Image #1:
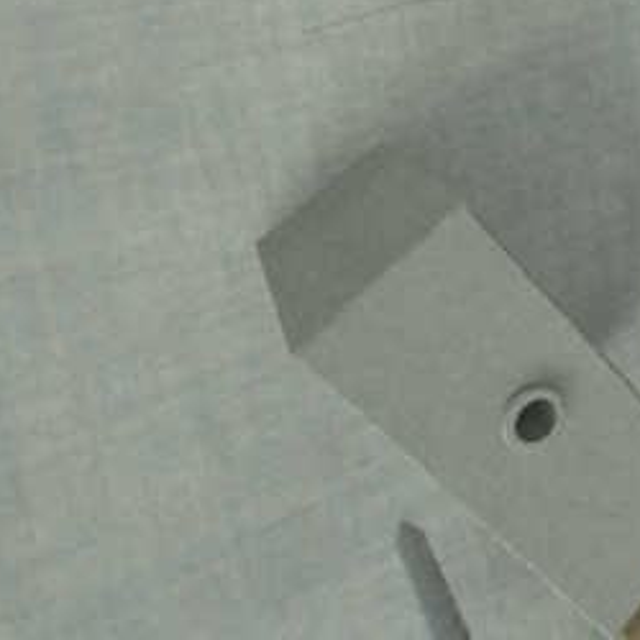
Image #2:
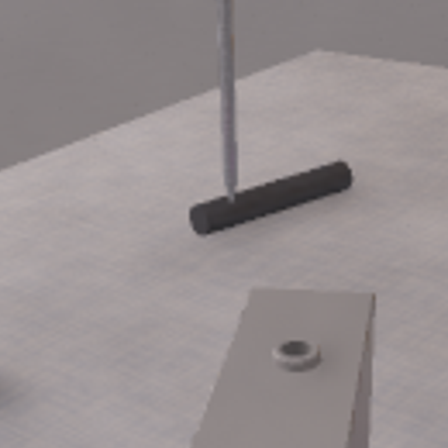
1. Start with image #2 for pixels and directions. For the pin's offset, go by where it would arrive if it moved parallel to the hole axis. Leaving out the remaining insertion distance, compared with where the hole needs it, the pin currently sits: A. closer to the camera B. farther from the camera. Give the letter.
B

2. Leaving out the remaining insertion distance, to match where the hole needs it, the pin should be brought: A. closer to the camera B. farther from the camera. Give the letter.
A

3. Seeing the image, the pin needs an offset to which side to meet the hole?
The right

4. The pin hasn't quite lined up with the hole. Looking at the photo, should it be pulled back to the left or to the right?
It should be pulled back to the right.

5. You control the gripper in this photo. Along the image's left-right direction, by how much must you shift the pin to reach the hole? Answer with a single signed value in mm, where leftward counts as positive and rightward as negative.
-9.9 mm
